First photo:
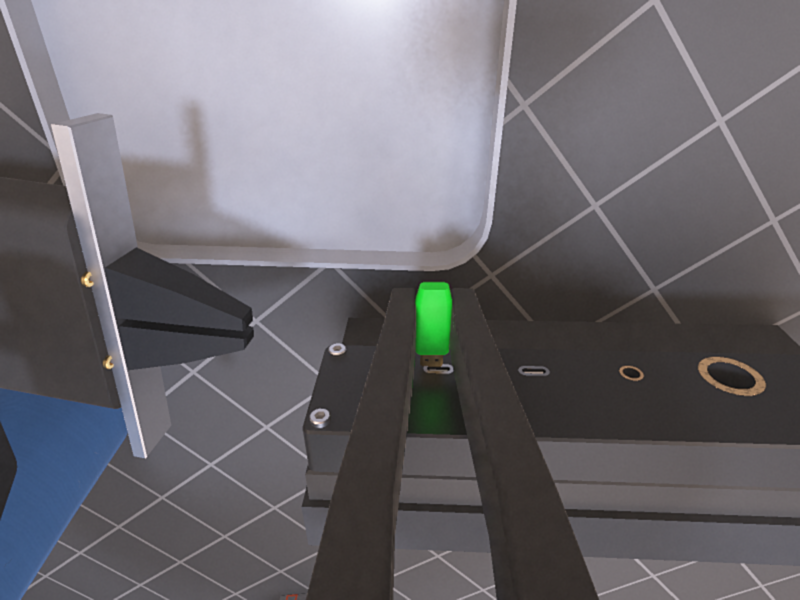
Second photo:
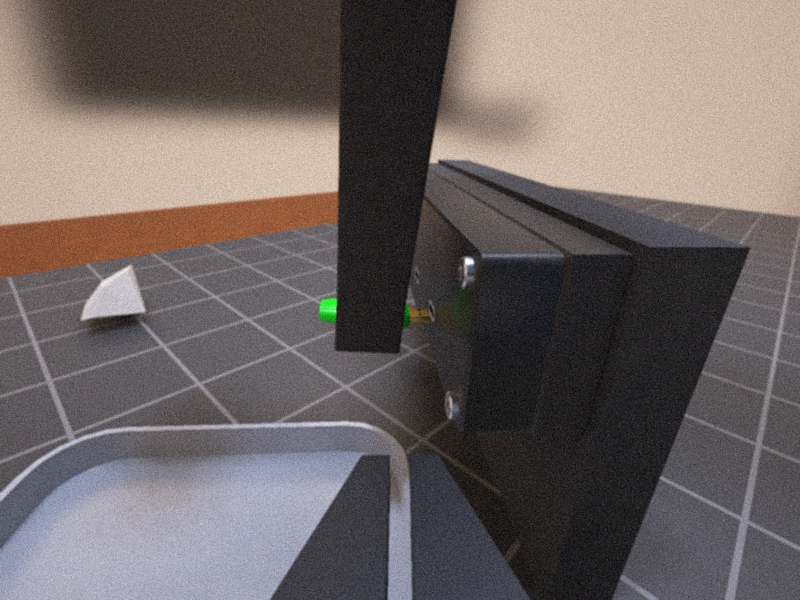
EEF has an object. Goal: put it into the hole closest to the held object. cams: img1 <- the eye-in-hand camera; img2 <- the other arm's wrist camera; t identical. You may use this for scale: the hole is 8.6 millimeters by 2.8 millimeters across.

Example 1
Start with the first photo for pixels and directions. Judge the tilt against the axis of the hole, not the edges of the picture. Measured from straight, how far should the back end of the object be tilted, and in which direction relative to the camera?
4°, away from the camera
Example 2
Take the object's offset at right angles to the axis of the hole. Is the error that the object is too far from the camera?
Yes
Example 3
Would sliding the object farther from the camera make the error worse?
Yes
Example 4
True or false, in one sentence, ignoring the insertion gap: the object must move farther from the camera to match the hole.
False, it must not move farther from the camera.
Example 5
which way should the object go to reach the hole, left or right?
right
